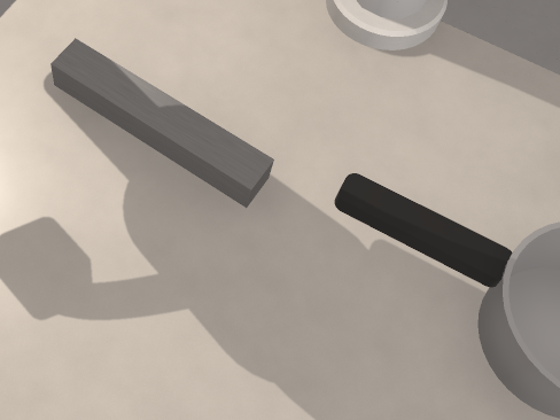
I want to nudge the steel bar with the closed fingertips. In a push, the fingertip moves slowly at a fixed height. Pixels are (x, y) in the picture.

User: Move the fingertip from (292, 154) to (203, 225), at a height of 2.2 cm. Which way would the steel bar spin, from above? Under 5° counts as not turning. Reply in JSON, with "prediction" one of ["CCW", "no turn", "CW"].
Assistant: {"prediction": "CW"}

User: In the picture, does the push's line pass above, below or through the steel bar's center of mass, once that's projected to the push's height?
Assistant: Below it

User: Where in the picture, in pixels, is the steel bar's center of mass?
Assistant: (158, 120)

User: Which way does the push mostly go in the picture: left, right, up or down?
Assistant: left
